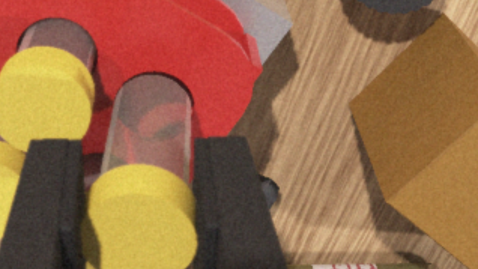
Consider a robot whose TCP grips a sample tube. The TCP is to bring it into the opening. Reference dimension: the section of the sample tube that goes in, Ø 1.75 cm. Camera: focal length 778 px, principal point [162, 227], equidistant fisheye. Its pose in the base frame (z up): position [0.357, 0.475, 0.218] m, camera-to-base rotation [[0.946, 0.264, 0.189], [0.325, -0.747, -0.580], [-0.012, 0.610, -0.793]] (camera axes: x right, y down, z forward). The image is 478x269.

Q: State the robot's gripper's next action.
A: Move the sample tube 5 mm further from the camera. Then push it straight in.
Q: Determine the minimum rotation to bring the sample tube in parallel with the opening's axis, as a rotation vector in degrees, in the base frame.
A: [-2, 2, 0]
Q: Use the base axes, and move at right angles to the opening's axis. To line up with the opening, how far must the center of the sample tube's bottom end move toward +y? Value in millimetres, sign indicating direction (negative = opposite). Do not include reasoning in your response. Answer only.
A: -5
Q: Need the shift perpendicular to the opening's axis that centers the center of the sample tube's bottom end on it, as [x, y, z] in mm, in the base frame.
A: [1.7, -4.8, 0.0]
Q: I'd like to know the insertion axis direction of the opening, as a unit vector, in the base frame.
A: [0.00, 0.00, -1.00]
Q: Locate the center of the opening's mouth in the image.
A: [154, 107]
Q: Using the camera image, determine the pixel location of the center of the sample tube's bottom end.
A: [152, 106]
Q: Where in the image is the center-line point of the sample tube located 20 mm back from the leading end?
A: [147, 155]
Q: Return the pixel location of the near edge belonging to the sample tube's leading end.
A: [154, 76]
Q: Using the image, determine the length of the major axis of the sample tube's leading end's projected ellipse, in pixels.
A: 69
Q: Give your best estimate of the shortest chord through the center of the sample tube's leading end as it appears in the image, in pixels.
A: 59
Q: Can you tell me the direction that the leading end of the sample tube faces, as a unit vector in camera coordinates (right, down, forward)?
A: [0.05, -0.62, 0.78]
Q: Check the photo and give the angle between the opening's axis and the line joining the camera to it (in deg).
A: 29
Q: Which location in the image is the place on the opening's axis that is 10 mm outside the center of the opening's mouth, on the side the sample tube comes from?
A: [153, 128]
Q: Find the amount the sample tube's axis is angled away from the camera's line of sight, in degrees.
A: 30
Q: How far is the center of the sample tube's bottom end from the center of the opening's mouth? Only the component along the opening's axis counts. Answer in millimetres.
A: 9 mm
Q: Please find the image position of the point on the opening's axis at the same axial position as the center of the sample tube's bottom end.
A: [153, 126]
